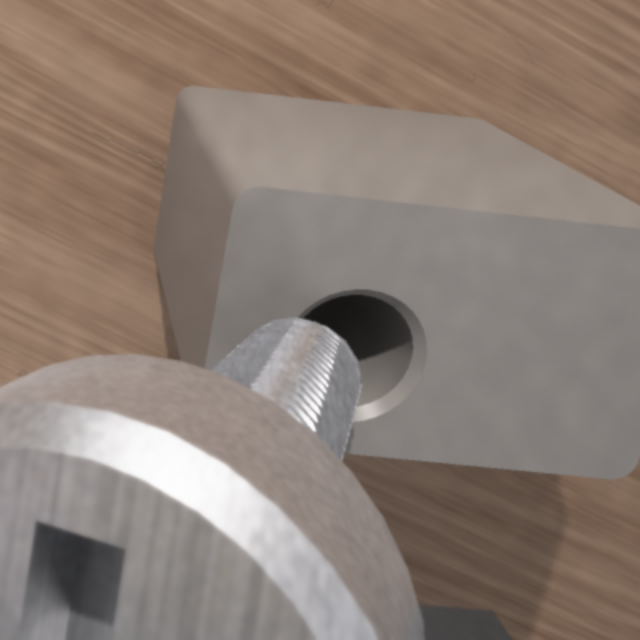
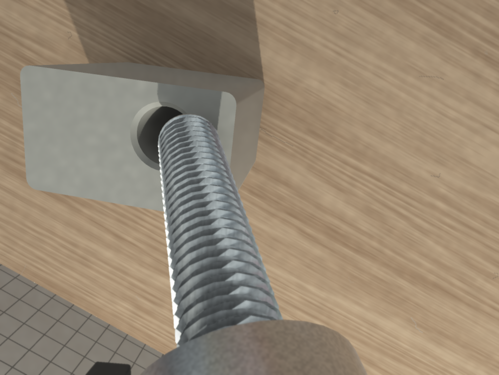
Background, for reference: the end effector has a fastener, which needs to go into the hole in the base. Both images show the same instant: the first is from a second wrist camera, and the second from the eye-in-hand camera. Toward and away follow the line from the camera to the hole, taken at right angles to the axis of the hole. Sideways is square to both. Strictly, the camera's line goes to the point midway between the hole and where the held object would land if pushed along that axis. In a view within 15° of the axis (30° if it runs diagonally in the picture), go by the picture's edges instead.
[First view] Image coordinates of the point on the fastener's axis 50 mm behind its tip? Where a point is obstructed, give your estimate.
(239, 469)
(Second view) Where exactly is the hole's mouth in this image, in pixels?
(163, 137)
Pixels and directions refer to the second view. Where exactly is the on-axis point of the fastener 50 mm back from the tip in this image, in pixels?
(210, 240)
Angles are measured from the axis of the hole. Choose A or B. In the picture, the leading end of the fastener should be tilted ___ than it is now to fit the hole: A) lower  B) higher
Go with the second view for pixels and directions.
A
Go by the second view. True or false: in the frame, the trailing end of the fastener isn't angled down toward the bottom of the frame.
False
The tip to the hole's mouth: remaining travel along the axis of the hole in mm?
5.9 mm
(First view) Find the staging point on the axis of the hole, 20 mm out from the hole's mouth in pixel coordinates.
(394, 423)
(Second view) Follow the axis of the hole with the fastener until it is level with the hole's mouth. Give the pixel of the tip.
(193, 136)
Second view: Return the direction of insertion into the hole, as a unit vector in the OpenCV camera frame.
[0.15, -0.30, 0.94]
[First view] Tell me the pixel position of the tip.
(297, 378)
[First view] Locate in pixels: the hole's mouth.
(353, 357)
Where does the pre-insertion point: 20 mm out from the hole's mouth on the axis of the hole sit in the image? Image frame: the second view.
(140, 149)
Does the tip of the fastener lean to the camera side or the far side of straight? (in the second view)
It leans to the far side, by 11°.
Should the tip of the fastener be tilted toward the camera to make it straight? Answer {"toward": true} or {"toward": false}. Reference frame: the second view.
{"toward": true}
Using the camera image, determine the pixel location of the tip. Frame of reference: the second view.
(188, 140)
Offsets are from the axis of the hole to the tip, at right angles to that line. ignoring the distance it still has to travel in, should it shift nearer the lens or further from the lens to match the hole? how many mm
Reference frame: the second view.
further from the lens, 9.5 mm
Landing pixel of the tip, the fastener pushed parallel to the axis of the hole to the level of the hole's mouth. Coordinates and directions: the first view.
(289, 360)
